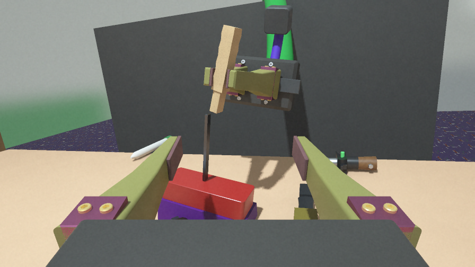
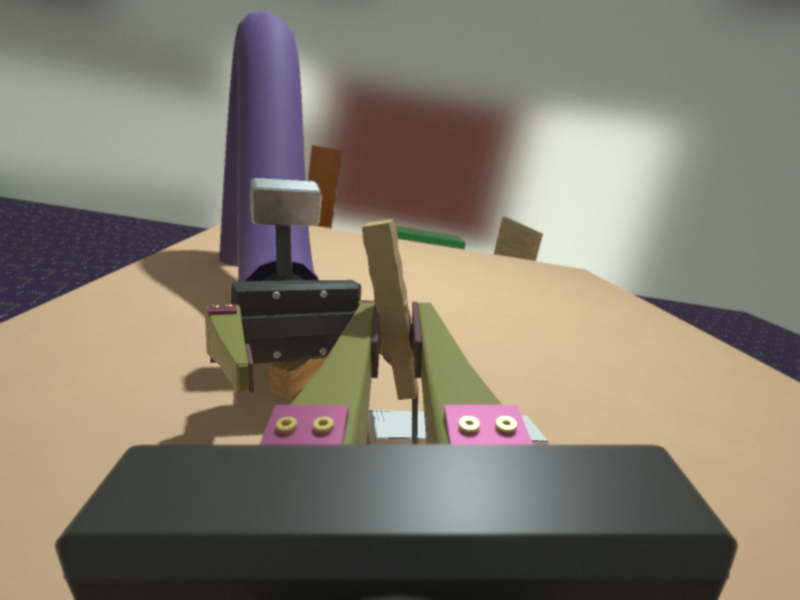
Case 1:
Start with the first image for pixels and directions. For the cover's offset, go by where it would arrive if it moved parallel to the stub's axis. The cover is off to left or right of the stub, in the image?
Right

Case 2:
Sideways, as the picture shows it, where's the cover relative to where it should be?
Too far right

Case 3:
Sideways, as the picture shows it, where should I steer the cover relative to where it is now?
Further left

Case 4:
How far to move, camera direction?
7.4 mm toward the camera.

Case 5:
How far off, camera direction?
7.4 mm too far from the camera.

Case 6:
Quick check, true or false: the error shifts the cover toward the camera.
False

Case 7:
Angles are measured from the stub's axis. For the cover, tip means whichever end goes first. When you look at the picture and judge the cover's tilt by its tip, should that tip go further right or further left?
The tip should go further right.

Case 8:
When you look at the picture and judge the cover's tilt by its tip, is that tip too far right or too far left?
The tip is too far left.

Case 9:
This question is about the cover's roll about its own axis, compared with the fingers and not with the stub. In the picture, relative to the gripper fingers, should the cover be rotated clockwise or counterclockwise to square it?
It should be rotated counterclockwise.

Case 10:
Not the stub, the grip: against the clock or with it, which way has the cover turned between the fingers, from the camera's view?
with

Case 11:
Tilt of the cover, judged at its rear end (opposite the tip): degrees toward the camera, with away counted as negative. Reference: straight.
6°

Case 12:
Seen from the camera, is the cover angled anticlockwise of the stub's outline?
No

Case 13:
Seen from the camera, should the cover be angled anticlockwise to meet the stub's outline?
Yes

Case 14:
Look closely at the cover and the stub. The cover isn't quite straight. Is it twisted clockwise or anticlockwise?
clockwise
